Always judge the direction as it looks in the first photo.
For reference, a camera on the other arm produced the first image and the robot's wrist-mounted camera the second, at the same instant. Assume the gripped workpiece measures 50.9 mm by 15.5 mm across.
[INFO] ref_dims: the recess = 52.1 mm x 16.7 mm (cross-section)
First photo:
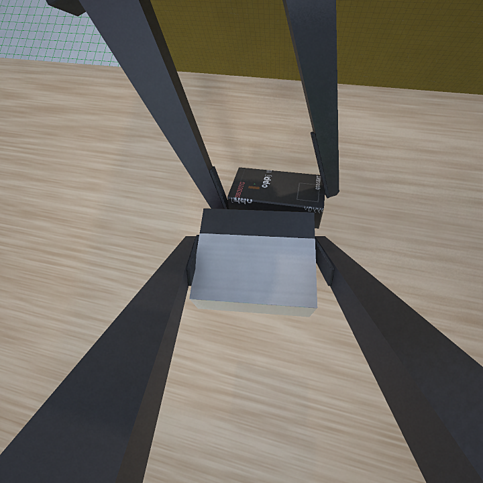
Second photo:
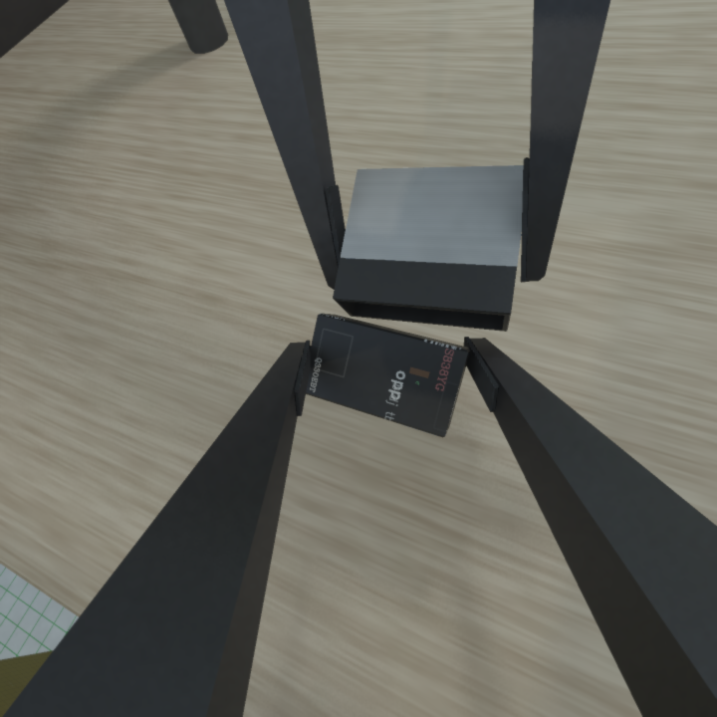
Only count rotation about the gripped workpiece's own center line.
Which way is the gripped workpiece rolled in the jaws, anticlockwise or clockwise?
Clockwise
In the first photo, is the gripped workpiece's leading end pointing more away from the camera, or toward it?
Toward
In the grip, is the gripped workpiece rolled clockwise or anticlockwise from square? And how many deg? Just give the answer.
18.5° clockwise
